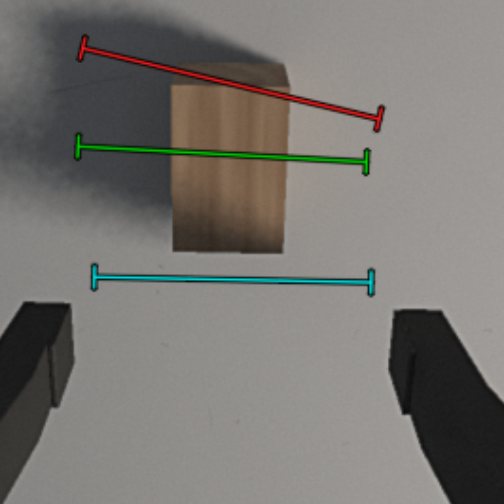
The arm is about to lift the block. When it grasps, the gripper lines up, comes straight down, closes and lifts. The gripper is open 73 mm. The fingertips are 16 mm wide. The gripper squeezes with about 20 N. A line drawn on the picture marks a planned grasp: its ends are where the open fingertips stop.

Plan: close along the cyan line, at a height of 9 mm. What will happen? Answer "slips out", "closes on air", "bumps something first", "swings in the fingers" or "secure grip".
closes on air
